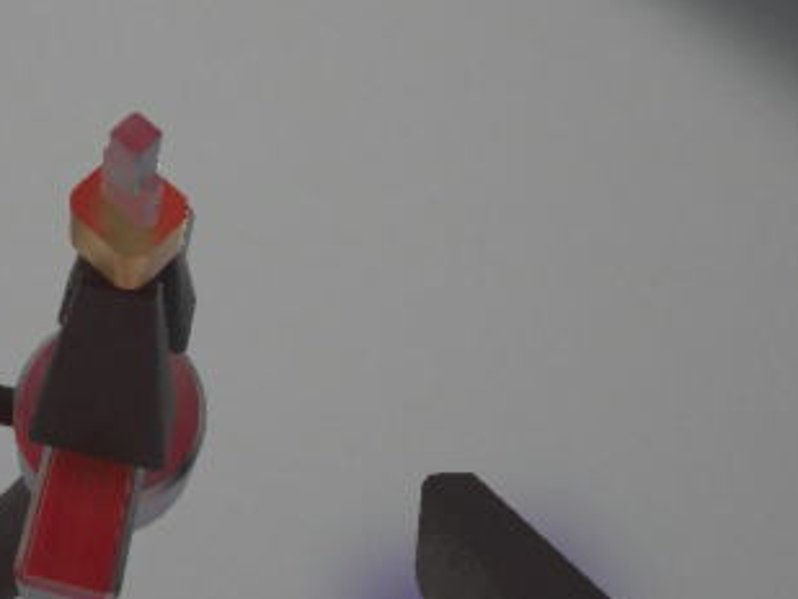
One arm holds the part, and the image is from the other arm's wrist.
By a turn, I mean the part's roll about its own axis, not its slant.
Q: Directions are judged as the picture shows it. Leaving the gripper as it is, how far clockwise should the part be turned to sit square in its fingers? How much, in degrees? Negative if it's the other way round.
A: -31.8
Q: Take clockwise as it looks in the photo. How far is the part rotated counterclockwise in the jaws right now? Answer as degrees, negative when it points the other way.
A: -31.8
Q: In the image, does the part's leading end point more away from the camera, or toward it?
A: Toward
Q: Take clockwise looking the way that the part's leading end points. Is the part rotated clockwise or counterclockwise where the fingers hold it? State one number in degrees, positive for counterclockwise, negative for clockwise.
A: +31.8
